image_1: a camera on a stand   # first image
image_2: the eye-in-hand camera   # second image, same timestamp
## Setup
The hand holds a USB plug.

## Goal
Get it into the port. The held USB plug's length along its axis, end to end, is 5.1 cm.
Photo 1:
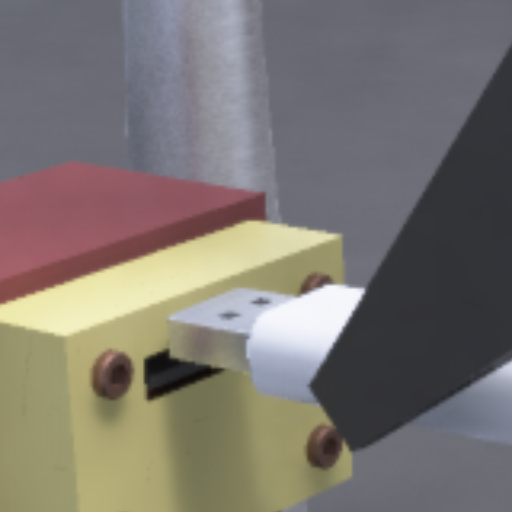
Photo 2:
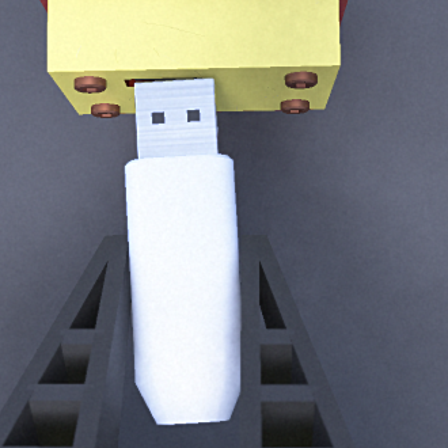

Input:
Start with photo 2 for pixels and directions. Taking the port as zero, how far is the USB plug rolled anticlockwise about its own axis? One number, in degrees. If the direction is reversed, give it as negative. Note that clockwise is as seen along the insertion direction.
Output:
0.6
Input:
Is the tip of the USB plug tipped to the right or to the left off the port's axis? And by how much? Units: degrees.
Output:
Left, 2.4°
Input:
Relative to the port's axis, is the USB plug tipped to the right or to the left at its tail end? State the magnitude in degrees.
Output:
Right, 2.4°
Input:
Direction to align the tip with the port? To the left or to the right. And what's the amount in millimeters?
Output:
Left, 1.6 mm
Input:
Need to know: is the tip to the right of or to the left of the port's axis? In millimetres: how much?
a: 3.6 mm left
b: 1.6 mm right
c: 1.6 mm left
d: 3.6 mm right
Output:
b
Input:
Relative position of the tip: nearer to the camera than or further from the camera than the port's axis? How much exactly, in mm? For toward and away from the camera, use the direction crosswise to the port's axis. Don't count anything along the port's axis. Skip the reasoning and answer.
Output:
Nearer, 4.5 mm
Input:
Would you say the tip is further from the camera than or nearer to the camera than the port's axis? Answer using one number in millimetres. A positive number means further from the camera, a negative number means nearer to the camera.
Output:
-4.5
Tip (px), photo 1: (204, 321)
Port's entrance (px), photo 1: (185, 364)
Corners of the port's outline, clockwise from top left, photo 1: (142, 358), (223, 327), (225, 370), (146, 402)
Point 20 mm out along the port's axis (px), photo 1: (333, 397)
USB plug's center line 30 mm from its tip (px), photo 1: (441, 365)
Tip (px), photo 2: (175, 83)
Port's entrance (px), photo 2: (164, 82)
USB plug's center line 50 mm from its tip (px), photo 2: (193, 417)
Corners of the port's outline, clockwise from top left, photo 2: (123, 79), (203, 77), (204, 85), (127, 87)
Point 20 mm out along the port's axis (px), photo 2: (166, 209)
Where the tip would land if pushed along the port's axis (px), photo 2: (174, 74)
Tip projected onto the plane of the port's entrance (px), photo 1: (194, 319)
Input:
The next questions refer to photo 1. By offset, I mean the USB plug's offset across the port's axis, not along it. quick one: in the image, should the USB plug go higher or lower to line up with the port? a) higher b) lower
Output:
b
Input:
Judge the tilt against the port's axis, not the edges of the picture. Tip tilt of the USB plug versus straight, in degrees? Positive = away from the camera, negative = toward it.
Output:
-2.1°
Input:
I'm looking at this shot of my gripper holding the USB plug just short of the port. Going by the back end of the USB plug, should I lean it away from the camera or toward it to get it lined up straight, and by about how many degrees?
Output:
Toward the camera, 2.1°
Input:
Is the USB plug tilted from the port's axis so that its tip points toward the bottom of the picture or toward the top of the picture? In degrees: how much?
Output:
Down, 1.0°
